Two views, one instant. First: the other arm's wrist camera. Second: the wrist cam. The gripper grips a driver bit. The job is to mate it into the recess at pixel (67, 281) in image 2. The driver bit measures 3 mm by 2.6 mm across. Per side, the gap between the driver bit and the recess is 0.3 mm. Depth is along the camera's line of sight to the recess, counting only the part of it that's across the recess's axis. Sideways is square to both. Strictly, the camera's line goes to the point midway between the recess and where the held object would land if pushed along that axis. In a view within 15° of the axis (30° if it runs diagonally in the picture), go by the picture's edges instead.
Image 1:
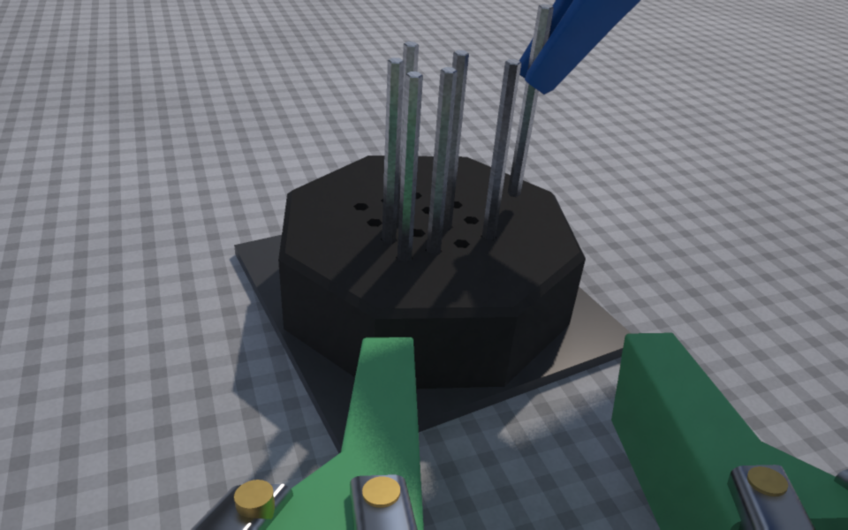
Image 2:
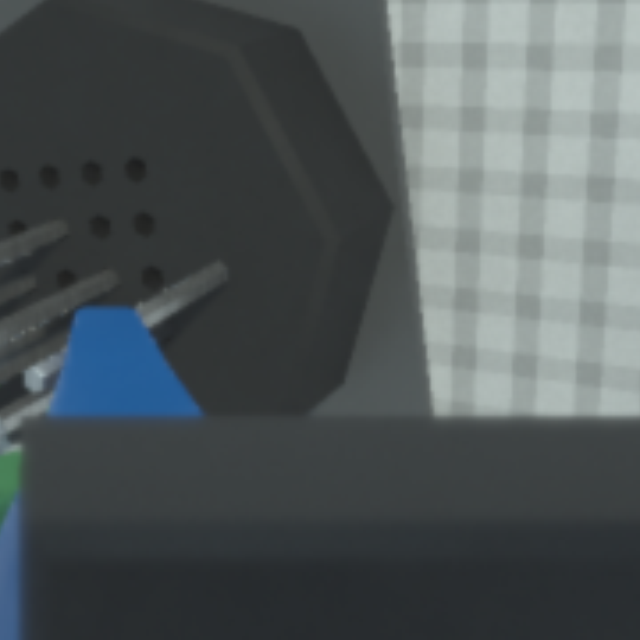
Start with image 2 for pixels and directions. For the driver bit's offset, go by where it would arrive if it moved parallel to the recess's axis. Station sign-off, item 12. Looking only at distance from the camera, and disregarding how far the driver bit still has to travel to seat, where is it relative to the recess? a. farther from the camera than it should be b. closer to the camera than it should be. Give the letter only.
b
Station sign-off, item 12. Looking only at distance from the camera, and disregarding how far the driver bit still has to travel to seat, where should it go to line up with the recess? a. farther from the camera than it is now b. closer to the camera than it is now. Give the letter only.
a
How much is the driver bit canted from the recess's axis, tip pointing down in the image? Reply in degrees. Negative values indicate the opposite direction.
-1
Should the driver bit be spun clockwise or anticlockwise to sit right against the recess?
anticlockwise
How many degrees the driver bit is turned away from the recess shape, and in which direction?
12° clockwise
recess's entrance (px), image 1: (417, 233)
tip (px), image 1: (513, 194)
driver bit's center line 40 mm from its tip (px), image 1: (543, 20)
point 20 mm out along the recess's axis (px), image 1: (423, 149)
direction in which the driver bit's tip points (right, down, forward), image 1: [-0.07, 0.80, 0.60]
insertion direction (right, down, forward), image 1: [-0.06, 0.81, 0.58]
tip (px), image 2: (218, 272)
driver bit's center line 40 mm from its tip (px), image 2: (48, 372)
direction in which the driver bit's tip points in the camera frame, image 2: [0.55, -0.29, 0.78]
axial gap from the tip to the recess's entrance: 3.5 mm
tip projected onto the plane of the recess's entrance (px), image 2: (230, 265)
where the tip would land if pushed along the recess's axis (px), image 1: (511, 207)
